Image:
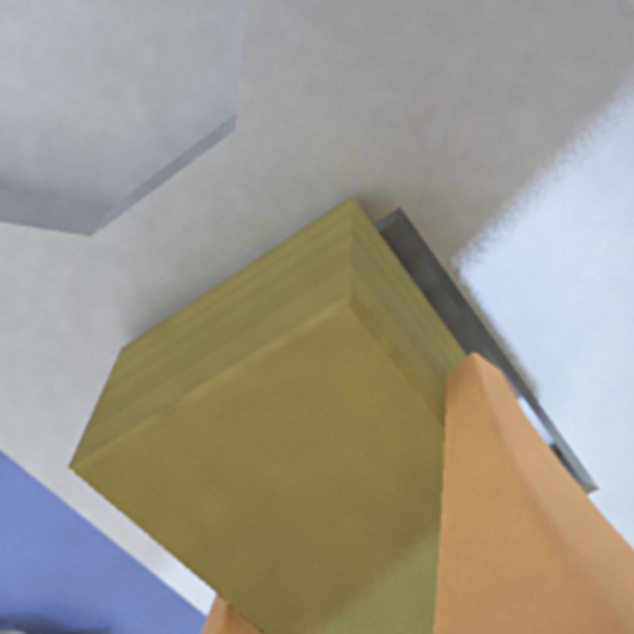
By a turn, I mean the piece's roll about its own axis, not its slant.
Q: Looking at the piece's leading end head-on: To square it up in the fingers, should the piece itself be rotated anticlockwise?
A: No

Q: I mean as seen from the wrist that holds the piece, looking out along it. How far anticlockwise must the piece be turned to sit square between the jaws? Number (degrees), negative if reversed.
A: 15
